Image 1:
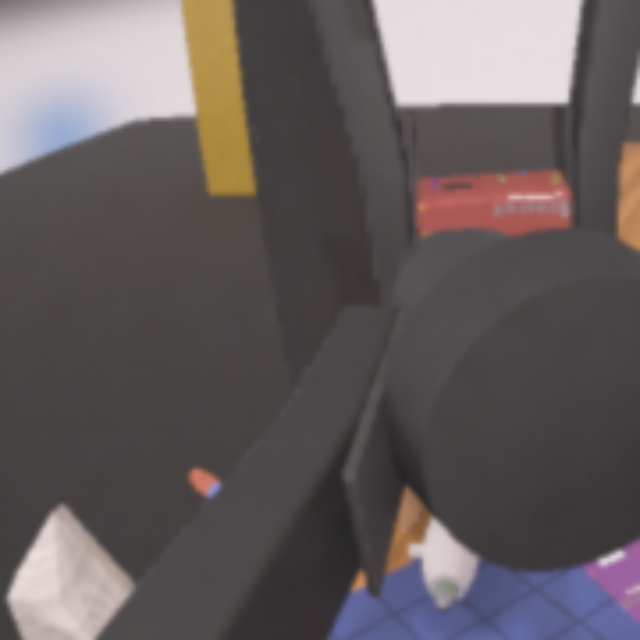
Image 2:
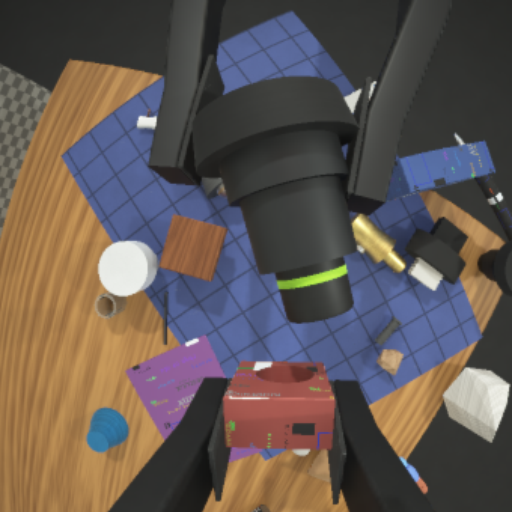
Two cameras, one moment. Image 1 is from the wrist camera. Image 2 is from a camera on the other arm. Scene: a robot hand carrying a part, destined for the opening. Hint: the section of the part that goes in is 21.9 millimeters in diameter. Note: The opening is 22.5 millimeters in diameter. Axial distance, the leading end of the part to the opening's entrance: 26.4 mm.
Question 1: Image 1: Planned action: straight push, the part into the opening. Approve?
No. Tilt the part's rear end 16 degrees left and 3 degrees away from the camera, pivoting on its tip. Shift the part 9.9 mm right and 19.4 mm away from the camera. Then push it straight in.
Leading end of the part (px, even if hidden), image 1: (443, 279)
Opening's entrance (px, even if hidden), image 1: (491, 300)
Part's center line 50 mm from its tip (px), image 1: (538, 383)
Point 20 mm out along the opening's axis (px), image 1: (498, 340)
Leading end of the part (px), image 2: (320, 312)
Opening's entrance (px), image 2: (285, 373)
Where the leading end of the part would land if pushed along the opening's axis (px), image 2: (317, 390)
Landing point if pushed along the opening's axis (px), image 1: (440, 232)
